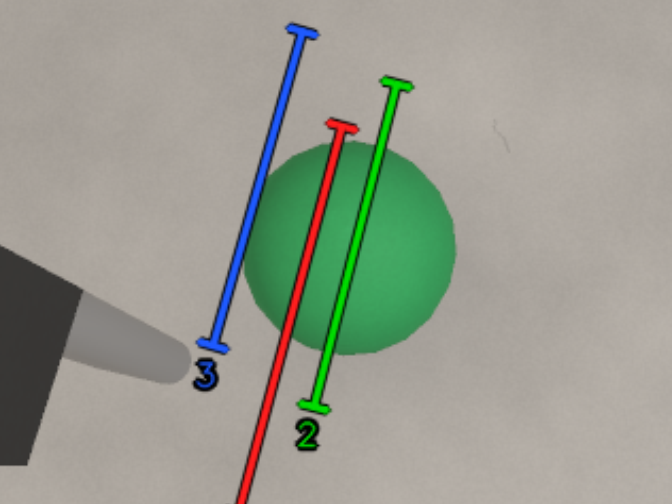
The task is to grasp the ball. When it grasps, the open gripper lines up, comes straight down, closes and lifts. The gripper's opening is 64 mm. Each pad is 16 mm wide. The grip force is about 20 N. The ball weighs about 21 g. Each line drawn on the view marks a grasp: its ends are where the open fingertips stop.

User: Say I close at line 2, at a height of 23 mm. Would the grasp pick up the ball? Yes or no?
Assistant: Yes
